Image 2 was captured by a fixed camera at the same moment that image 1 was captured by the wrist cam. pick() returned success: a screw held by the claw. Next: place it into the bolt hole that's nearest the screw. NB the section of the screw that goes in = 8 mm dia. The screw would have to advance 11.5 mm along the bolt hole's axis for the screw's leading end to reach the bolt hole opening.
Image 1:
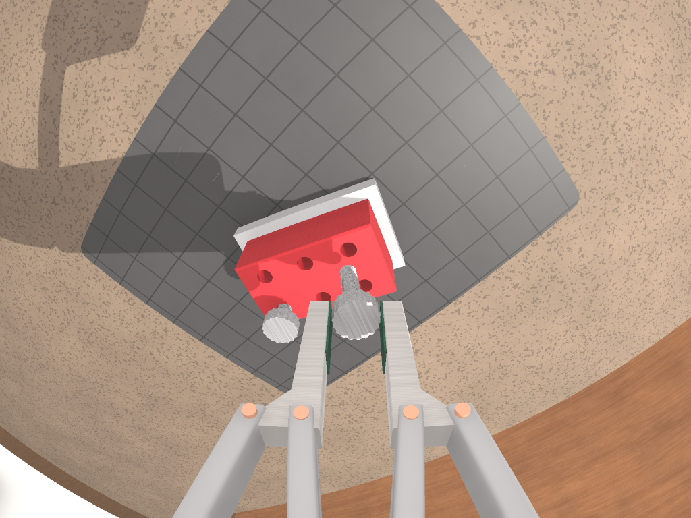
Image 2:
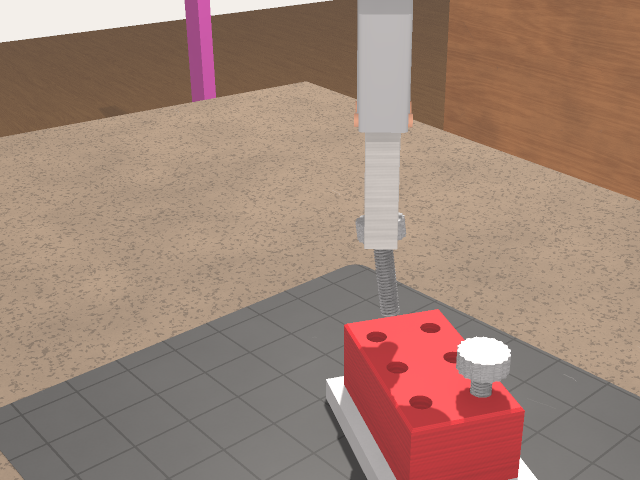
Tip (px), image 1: [348, 272]
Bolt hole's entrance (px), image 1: [348, 249]
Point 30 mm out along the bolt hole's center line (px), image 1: [347, 286]
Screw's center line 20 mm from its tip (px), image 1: [351, 293]
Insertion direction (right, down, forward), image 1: [0.02, -0.54, 0.84]
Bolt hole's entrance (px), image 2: [376, 336]
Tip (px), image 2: [390, 312]
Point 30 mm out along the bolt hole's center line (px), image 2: [377, 271]
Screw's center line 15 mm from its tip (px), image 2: [386, 278]
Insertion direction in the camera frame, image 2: [0.01, 0.91, 0.41]
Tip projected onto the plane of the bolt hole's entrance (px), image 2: [389, 337]
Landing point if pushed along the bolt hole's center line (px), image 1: [348, 258]
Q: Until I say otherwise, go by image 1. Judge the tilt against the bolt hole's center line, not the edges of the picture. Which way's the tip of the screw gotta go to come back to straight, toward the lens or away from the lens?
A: Toward
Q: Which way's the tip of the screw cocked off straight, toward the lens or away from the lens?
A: Away
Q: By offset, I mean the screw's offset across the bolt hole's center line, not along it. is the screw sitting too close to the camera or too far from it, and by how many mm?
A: too far from the camera, 5.3 mm
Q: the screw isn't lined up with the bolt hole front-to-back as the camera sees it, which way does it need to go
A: forward, toward the camera
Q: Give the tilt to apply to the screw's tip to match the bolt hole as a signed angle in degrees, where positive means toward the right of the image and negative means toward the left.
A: +5°
